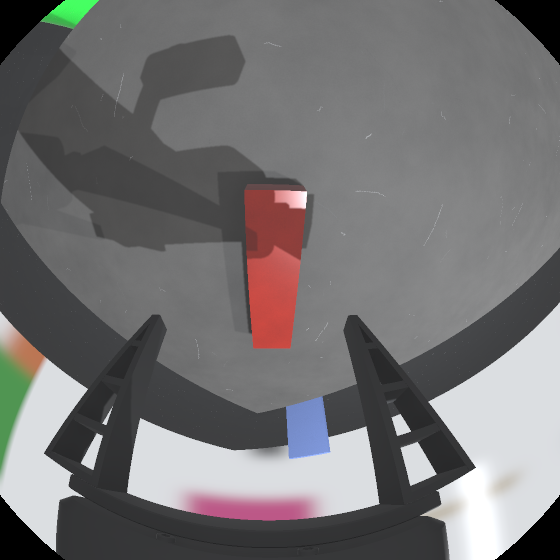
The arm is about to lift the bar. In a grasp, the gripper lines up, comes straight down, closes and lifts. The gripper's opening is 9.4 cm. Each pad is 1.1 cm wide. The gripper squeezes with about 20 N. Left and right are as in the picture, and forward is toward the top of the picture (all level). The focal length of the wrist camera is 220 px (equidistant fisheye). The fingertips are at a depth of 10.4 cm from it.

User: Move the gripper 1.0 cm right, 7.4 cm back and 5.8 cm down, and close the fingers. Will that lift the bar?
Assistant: Yes.

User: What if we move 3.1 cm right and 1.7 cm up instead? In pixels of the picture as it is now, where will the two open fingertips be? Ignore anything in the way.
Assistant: (212, 352) and (409, 342)

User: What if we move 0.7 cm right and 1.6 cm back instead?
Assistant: (184, 342) and (352, 341)

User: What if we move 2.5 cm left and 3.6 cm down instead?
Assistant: (150, 281) and (291, 281)

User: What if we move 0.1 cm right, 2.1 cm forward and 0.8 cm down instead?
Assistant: (157, 280) and (352, 279)

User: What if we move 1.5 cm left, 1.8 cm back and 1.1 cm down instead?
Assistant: (159, 328) and (310, 331)

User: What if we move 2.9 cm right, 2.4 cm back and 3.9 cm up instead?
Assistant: (214, 417) and (401, 402)

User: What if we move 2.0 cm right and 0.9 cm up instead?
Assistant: (193, 337) and (385, 333)

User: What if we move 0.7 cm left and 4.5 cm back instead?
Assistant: (178, 367) and (319, 369)
